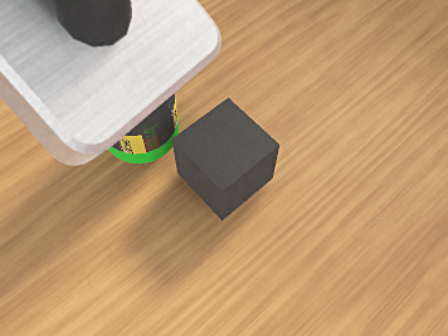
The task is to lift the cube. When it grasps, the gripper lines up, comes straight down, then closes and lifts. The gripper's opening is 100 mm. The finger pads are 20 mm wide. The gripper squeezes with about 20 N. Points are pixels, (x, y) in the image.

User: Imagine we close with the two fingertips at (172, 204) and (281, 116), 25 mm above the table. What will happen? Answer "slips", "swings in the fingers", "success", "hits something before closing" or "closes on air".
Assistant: success
